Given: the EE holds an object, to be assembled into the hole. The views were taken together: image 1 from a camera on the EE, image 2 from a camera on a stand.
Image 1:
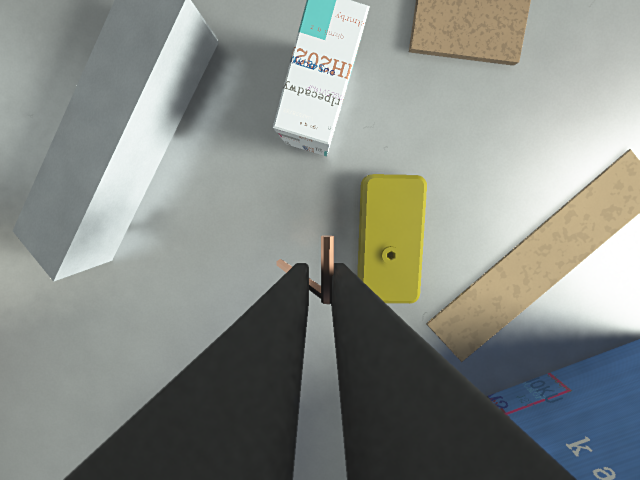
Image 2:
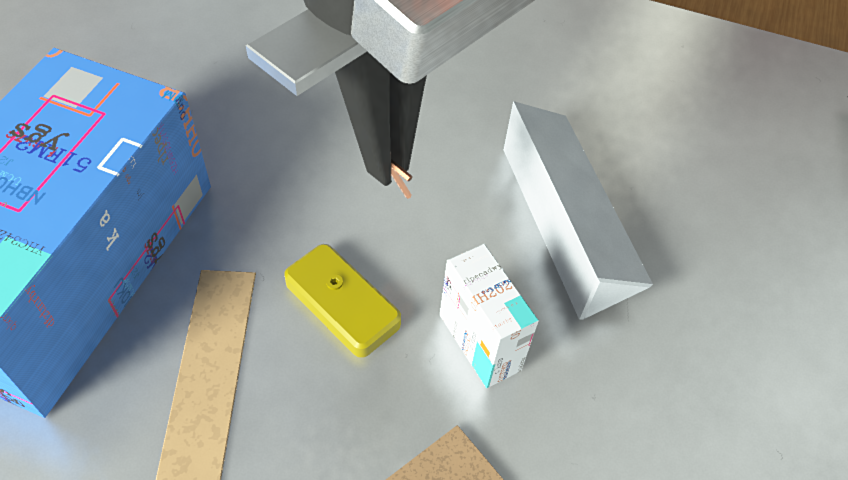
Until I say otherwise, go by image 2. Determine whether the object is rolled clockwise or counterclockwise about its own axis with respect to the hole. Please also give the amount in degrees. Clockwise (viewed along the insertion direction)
Hard to tell from this view: somewhere between 20° clockwise and 14° counterclockwise. A closer look or another angle would help.
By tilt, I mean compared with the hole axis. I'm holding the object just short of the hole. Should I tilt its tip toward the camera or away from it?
Toward the camera.
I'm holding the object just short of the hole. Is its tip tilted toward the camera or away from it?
Away from the camera.
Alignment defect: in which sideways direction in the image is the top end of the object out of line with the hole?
Left
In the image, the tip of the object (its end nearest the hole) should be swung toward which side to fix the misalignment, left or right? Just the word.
left
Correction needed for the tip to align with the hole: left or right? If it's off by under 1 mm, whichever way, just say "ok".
Left
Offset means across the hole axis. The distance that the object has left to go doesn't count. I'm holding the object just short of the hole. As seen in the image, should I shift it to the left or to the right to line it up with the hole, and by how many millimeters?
To the left, 34.3 mm
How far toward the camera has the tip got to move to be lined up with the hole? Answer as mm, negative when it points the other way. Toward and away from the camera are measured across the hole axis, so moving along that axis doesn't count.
28.4
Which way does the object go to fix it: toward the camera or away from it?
Toward the camera, 28.4 mm.
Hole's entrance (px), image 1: [390, 255]
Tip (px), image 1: [280, 262]
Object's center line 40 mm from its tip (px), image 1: [322, 293]
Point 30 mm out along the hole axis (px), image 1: [407, 271]
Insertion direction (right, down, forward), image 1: [0.00, -0.15, 0.99]
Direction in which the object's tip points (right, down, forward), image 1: [-0.37, -0.14, 0.92]
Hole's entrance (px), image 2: [334, 281]
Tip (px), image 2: [408, 195]
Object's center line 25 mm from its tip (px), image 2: [395, 174]
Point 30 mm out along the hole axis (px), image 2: [331, 245]
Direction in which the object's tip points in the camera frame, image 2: [0.21, 0.32, 0.92]
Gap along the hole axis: 27.5 mm
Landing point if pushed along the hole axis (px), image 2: [406, 230]
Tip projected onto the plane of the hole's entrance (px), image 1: [287, 249]
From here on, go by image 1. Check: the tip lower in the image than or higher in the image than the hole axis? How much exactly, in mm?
Higher, 2.6 mm
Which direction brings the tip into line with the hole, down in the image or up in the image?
Down
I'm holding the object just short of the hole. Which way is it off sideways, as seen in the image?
Left.
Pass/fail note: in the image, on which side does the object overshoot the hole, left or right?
Left
